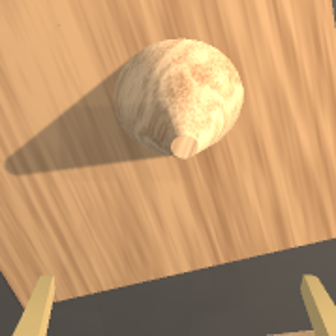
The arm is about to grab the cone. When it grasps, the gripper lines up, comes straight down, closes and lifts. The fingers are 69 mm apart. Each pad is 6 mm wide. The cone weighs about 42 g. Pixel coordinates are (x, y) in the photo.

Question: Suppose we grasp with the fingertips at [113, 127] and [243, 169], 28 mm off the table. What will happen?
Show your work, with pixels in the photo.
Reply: Way in: clear.
The fingers overlap it by 13 mm from their tips.
They meet a corner or a slope.
That's too steep for friction to hold.
Answer: It slips out as the fingers close.
